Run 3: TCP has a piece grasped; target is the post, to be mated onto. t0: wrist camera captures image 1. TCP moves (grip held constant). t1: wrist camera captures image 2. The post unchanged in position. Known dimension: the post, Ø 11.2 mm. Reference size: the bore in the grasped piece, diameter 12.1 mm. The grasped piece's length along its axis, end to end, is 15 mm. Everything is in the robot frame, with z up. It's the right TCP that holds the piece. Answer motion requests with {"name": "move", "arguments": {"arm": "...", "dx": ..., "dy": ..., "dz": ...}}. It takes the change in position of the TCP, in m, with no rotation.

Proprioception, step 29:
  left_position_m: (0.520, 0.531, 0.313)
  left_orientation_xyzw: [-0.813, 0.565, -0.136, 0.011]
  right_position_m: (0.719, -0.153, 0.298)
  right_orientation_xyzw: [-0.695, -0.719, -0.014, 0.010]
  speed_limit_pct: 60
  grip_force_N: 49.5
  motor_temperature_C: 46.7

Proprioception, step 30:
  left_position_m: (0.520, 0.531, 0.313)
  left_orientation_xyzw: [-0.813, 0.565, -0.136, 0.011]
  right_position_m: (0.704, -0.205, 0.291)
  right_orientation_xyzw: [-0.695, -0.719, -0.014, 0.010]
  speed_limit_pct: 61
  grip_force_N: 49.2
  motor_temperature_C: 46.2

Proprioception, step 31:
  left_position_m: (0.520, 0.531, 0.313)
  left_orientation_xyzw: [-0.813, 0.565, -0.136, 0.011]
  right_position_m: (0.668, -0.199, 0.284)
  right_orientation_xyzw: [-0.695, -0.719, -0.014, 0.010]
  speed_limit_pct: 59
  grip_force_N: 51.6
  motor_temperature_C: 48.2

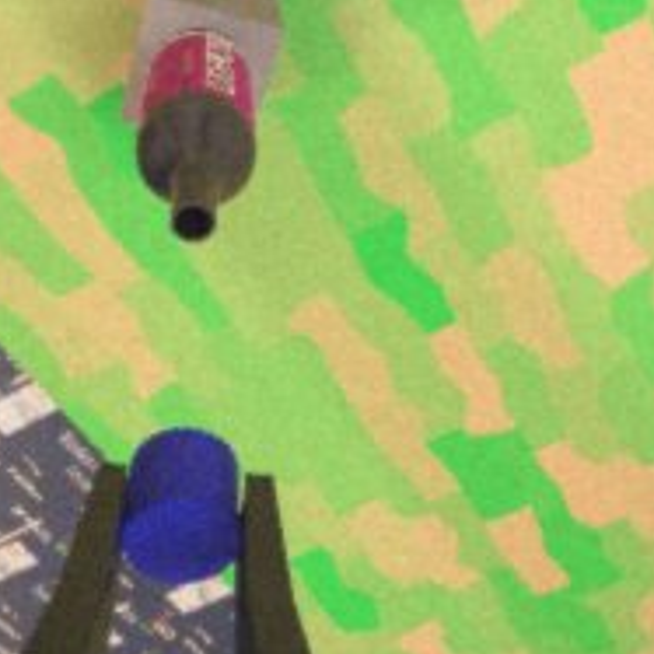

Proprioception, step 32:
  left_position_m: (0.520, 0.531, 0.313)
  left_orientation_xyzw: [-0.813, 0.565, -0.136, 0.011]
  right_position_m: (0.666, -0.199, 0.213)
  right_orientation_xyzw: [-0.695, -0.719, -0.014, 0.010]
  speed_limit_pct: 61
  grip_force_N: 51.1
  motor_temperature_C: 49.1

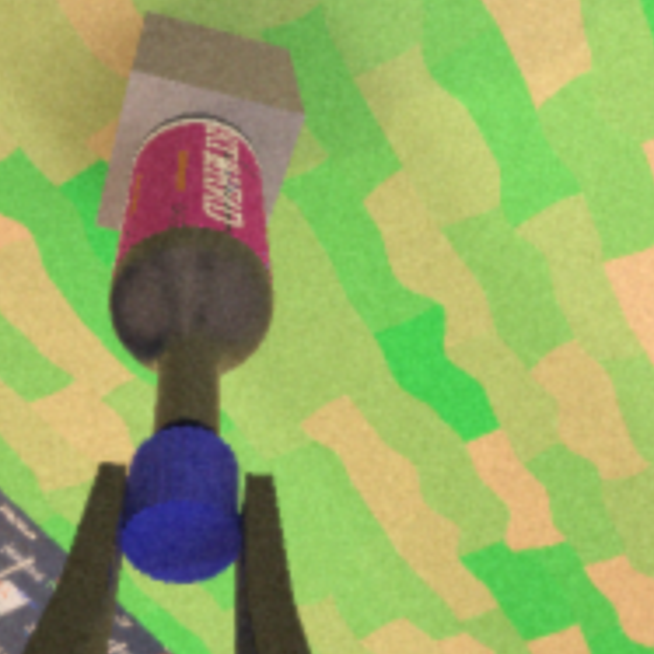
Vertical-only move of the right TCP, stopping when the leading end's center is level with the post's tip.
{"name": "move", "arguments": {"arm": "right", "dx": 0.000, "dy": 0.000, "dz": -0.005}}

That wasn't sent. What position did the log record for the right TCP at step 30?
(0.704, -0.205, 0.291)
